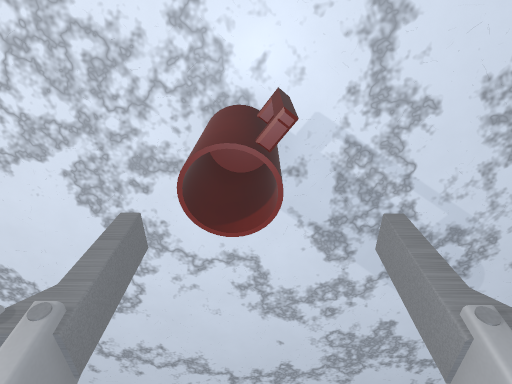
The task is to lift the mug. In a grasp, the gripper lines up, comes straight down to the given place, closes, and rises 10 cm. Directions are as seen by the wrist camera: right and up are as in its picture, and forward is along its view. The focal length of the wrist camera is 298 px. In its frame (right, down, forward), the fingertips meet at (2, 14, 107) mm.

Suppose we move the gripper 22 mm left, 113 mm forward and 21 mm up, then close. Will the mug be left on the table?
No.

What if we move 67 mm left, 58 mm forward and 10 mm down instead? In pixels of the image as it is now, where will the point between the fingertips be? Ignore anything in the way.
(137, 235)

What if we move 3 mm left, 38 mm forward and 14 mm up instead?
(252, 191)

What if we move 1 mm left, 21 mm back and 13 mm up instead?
(260, 196)

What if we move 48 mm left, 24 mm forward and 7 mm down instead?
(151, 239)
